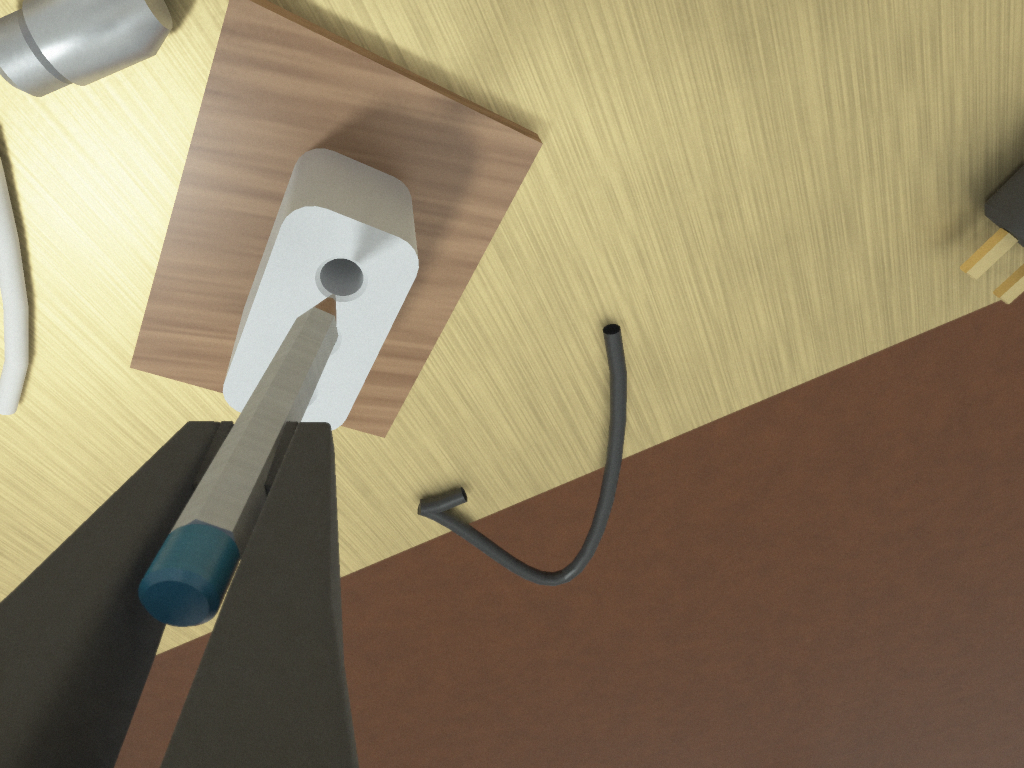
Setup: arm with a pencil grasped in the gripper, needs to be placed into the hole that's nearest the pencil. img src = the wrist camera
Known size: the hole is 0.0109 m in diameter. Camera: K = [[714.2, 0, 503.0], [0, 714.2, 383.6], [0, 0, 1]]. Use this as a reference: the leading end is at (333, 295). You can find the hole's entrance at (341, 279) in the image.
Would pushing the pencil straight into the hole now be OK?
Not yet. Tilt the pencil's rear end 8.8° to the right and 7.7° further from the camera, pivoting on its leading end. Move the pencil 1.7 mm to the right and 0.9 mm further from the camera. Then guide it straight in.
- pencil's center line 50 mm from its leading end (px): (281, 397)
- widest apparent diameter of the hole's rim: 44 px
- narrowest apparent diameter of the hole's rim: 37 px
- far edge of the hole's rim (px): (340, 298)
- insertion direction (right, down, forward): [-0.15, -0.61, 0.78]
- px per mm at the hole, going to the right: 4.0
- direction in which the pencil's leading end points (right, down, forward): [-0.02, -0.48, 0.88]
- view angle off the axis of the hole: 29.2°
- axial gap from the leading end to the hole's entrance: 9.8 mm
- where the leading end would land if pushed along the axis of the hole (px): (335, 276)
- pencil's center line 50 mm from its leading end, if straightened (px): (323, 430)
